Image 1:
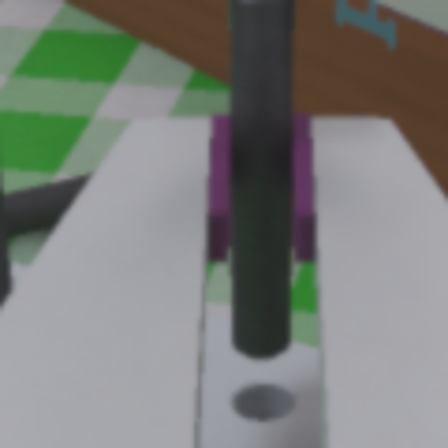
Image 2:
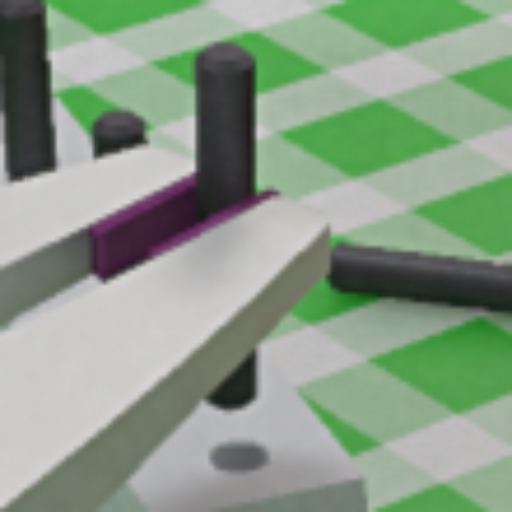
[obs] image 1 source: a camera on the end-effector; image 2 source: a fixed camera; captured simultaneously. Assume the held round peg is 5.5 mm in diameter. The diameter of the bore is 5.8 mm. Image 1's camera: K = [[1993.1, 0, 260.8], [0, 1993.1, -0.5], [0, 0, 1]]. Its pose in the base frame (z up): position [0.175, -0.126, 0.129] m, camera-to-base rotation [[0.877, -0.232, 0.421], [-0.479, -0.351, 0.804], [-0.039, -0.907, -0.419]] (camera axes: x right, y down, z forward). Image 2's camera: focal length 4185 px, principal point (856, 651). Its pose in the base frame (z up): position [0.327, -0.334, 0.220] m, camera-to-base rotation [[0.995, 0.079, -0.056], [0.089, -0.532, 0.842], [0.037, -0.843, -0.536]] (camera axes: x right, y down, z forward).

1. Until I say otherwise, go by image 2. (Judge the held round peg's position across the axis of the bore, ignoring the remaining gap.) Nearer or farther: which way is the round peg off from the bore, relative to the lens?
Nearer
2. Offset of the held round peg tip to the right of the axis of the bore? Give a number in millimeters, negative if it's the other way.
-1
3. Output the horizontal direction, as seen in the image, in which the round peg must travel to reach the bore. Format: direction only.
right
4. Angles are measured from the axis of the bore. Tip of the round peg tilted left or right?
Left
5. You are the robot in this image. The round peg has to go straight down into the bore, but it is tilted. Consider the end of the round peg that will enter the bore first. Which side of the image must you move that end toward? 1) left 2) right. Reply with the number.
2
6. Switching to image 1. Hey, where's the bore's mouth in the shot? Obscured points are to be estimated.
(264, 400)
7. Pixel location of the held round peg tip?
(261, 348)
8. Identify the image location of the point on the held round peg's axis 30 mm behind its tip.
(261, 52)
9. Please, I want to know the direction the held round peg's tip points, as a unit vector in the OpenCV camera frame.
[0.00, 0.91, 0.42]
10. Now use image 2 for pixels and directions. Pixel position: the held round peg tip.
(229, 400)
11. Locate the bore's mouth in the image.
(239, 455)
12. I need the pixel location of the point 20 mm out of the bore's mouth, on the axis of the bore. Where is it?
(230, 270)
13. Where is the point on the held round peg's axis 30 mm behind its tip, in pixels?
(225, 116)
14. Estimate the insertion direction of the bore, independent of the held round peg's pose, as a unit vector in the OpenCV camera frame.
[-0.04, 0.84, 0.54]
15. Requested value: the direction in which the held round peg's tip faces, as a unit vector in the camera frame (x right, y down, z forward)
[-0.07, 0.83, 0.55]
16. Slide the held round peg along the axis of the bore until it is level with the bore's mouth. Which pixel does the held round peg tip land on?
(232, 460)
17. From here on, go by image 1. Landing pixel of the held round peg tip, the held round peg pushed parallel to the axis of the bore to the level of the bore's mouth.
(264, 406)
